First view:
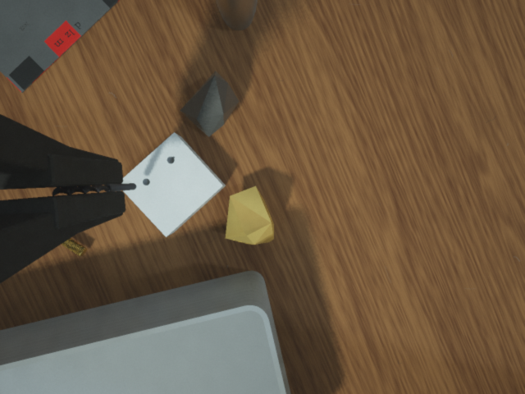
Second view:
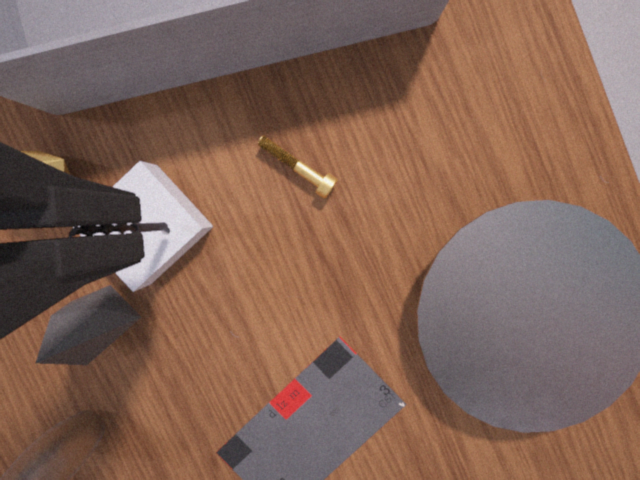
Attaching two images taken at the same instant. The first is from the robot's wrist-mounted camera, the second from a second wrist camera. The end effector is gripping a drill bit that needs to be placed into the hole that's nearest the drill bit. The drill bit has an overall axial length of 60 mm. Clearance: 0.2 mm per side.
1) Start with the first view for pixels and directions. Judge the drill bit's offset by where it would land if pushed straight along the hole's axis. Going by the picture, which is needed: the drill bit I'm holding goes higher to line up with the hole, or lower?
higher

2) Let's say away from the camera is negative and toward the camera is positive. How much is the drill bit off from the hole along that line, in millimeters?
-3 mm

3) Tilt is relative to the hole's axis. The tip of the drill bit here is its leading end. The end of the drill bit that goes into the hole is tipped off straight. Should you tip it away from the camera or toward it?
away

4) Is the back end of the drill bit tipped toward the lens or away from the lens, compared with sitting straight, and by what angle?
Away from the lens, 2°

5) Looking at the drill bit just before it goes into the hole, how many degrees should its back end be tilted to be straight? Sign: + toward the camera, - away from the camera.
+2°
